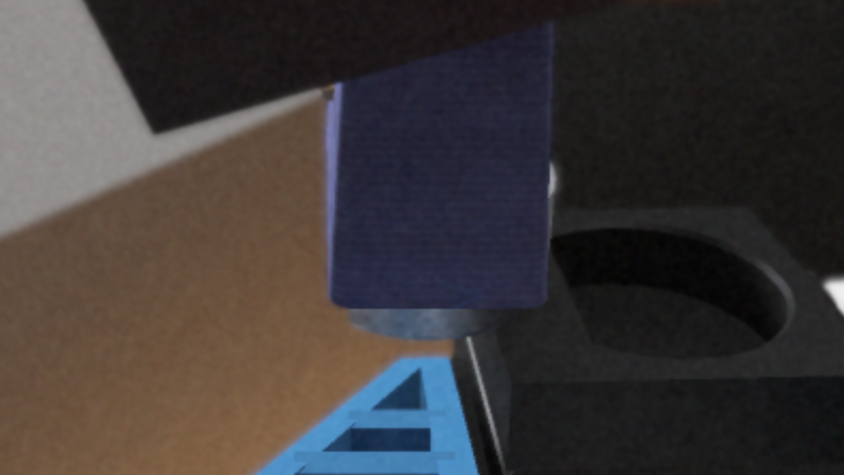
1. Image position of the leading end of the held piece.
x=418, y=266
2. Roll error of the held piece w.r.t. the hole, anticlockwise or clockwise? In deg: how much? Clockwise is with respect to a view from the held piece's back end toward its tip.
Clockwise, 1°
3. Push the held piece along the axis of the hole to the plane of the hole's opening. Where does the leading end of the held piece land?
x=418, y=277
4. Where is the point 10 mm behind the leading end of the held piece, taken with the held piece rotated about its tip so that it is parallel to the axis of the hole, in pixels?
x=420, y=152
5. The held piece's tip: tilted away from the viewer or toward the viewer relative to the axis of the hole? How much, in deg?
Away, 5°
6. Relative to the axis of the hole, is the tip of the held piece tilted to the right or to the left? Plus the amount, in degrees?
Left, 2°
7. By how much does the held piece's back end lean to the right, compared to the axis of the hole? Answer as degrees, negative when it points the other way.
+2
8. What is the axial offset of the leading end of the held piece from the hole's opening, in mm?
1.0 mm
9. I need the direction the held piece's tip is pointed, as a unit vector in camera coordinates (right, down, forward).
[-0.02, 0.93, 0.37]
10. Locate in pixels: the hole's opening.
x=647, y=281
